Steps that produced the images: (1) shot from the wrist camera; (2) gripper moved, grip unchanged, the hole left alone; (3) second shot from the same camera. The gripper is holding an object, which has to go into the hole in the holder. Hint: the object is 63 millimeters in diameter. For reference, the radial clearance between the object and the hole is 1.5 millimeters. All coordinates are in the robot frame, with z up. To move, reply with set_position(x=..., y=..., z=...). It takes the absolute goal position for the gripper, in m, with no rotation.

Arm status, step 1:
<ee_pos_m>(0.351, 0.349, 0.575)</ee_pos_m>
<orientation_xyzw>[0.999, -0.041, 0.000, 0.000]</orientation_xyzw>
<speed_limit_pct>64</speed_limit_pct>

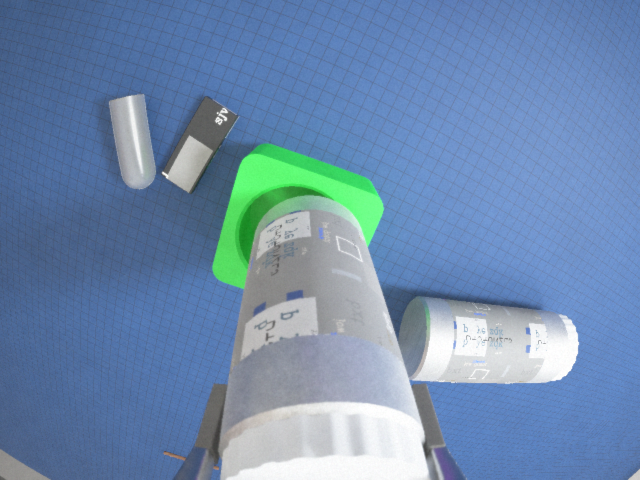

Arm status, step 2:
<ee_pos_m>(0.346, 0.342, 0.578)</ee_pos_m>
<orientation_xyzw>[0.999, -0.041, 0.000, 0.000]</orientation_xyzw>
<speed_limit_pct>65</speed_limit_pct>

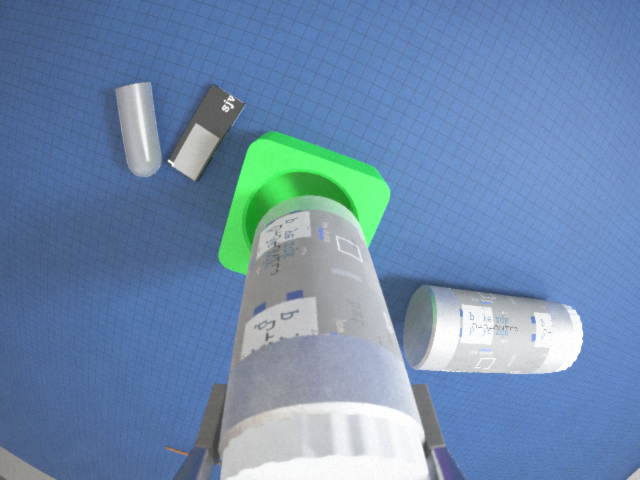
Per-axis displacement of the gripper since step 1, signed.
(-0.005, -0.007, 0.003)
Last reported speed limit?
65%
